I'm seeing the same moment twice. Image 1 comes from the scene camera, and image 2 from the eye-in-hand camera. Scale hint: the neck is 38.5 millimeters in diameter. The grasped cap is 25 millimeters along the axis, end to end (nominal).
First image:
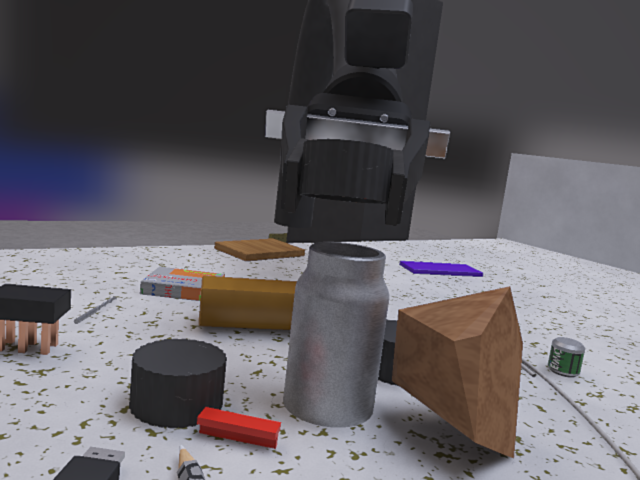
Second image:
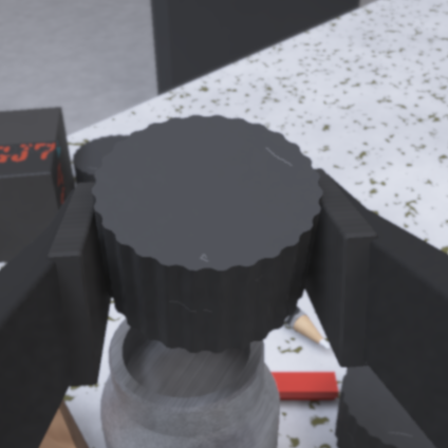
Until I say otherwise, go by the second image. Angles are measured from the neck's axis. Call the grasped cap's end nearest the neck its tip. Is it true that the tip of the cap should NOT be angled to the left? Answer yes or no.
yes
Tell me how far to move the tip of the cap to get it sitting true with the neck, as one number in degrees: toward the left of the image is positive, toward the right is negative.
-2°
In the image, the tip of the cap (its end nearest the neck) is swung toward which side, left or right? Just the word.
left
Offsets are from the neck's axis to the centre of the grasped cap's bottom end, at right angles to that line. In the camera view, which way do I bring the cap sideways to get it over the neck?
To the left
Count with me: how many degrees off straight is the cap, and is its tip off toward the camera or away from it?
9 degrees, away from the camera.
